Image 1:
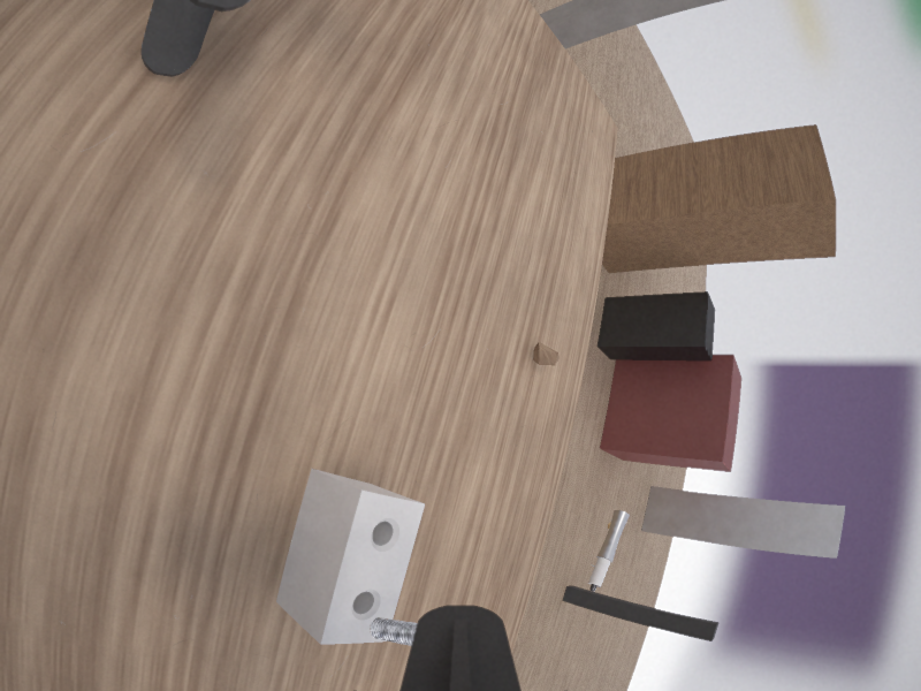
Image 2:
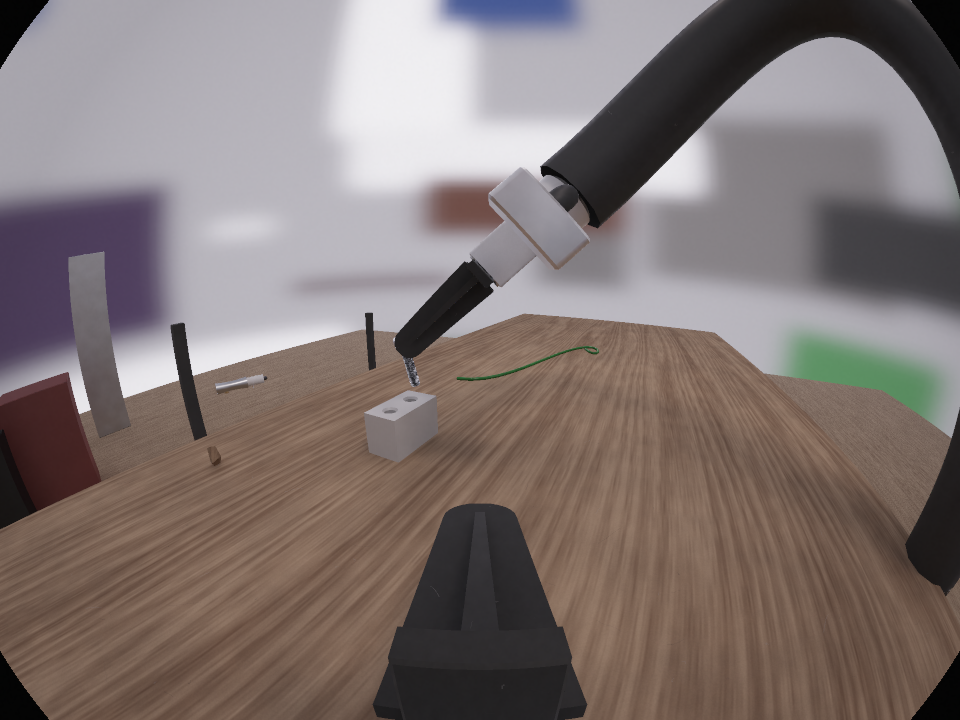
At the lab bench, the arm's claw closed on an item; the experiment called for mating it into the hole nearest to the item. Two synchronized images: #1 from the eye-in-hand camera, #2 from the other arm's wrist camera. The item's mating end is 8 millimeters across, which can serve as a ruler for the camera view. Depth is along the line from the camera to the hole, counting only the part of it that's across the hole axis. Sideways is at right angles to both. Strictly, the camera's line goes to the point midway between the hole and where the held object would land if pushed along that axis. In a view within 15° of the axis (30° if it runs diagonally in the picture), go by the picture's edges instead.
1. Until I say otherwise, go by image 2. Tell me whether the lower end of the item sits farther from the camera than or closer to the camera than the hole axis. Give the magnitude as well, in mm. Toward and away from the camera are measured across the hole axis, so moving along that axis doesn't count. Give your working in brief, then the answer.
Image 2: tip at (415, 384), hole at (410, 399)
Image 1: tip at (378, 627), hole at (366, 604)
Let g be the gap along the axis, d the offset away from image 2's camera, and s the offset to the right in image 2
s ≈ 4.9 mm
In image 2 it looks 11.9 mm out along the axis: 0.93 g + 0.36 d = 11.9
In image 1 it looks 4.6 mm across the axis (down is positive): 0.45 d + 0.89 s = 4.6
Solving: g = 12.6 mm, d = 0.5 mm
Answer: Farther, 0.5 mm

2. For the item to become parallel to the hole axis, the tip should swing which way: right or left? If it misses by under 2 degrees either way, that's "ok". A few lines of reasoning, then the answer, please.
Tip at (415, 384)
20 mm back along its center line: (409, 364)
If it were straight, that would be at (414, 361)
The difference has a component of 5.0 px left
At about 1.23 px/mm, that's 5.0 / 1.23 = 4.1 mm
Its tail end leans asin(4.1 / 20) = 12° that way, so its tip points right
Answer: Left

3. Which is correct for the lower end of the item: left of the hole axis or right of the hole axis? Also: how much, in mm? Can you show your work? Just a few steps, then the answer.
Tip at (415, 384), hole at (410, 399)
Gap along the axis ≈ 12.6 mm
Pushed straight in, it lands at (416, 398)
Its miss has a component of 5.8 px right
Scale that way ≈ 1.18 px/mm
Offset = 5.8 / 1.18 = 4.9 mm
Answer: Right, 4.9 mm

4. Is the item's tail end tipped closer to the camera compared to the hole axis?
Yes
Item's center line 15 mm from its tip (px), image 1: (409, 633)
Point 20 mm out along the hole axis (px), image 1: (402, 628)
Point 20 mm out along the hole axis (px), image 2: (409, 376)
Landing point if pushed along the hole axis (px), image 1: (356, 612)
